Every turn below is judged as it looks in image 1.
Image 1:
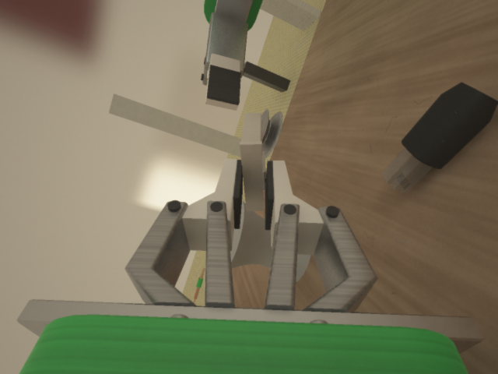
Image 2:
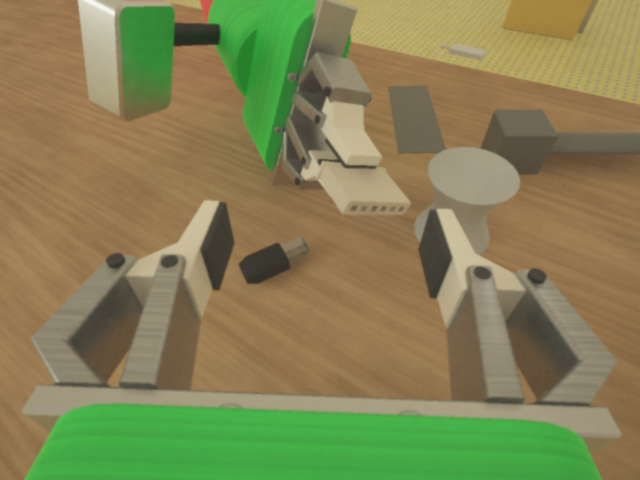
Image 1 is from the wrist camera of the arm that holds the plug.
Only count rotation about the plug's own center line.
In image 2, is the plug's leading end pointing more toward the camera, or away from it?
toward
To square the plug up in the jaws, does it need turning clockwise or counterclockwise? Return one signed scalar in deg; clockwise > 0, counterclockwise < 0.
+4
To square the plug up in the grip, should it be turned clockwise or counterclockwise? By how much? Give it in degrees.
4 degrees clockwise
